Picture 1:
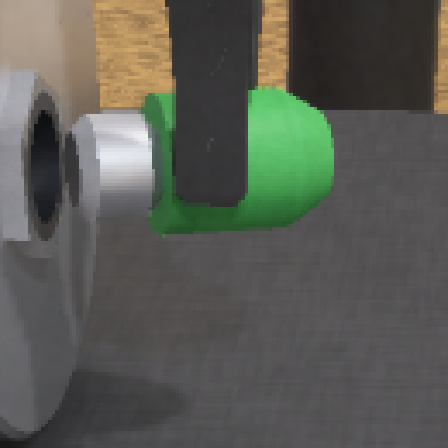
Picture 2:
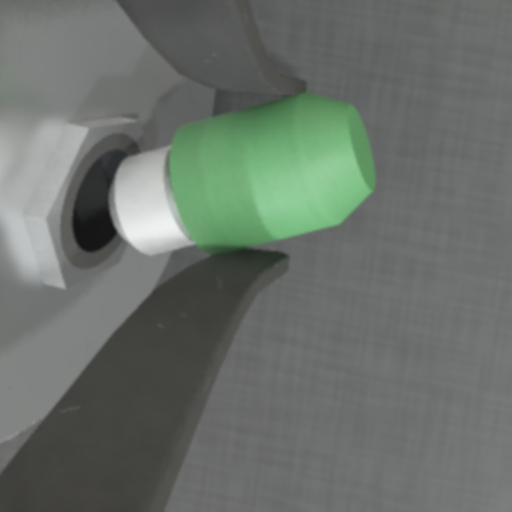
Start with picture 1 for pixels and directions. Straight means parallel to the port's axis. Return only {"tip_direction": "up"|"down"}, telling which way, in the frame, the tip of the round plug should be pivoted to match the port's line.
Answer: {"tip_direction": "up"}
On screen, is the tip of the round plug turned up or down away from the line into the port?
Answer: down
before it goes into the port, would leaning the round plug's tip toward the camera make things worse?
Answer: yes
